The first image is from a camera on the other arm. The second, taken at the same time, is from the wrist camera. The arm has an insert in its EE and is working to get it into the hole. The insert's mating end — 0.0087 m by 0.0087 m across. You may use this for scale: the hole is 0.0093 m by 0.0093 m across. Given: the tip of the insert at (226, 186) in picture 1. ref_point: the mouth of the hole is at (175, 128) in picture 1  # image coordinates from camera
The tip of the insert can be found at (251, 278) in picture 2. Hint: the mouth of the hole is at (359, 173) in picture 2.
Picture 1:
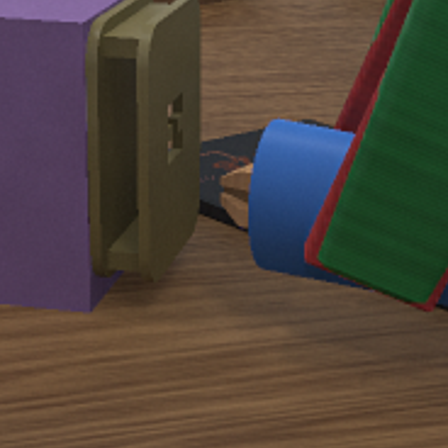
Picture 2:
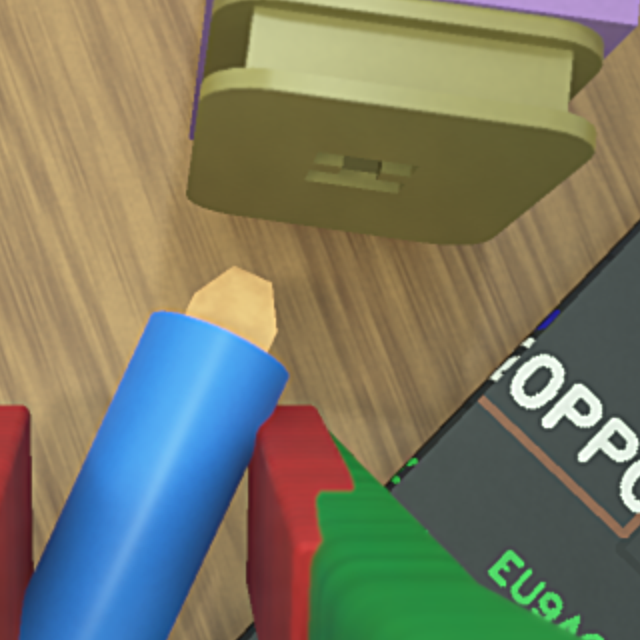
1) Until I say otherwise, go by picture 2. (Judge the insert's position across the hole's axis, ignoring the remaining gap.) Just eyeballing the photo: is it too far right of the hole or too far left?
It's too far left.

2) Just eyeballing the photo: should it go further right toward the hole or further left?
It should go further right.

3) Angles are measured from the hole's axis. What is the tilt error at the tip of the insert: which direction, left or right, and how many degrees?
Right, 17°

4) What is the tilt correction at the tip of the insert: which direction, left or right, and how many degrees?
Left, 17°

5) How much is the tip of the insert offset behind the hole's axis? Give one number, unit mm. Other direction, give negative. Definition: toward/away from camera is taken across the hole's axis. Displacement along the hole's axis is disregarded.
5

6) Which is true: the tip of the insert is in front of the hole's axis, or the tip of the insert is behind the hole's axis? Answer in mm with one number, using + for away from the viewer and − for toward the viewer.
5
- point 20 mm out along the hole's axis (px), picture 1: (298, 138)
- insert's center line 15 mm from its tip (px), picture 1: (313, 203)
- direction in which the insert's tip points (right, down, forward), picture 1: [-0.88, -0.23, 0.41]
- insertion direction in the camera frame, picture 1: [-0.98, -0.10, 0.16]
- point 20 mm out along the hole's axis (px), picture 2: (334, 378)
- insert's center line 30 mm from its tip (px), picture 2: (123, 555)
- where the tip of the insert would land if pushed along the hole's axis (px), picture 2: (264, 178)
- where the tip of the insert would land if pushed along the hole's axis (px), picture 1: (161, 181)

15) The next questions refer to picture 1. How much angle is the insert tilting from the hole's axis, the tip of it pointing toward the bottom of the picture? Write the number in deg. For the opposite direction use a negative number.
-5
